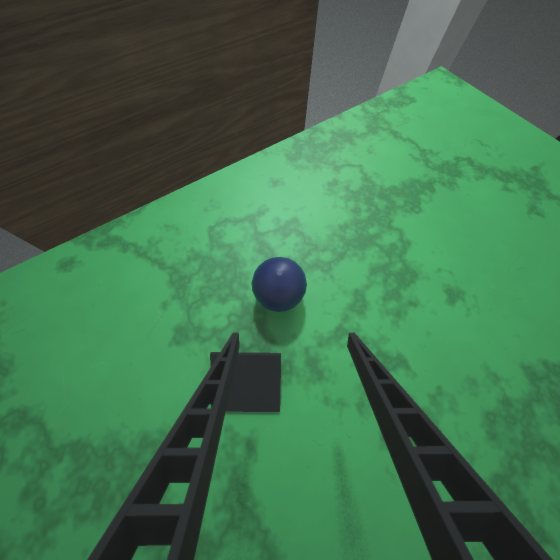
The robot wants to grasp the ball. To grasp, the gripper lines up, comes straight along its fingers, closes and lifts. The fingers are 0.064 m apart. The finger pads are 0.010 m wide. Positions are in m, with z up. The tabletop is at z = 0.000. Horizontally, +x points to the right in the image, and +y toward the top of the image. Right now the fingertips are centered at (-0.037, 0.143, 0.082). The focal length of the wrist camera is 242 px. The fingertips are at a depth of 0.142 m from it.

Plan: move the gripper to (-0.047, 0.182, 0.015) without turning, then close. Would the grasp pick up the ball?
No
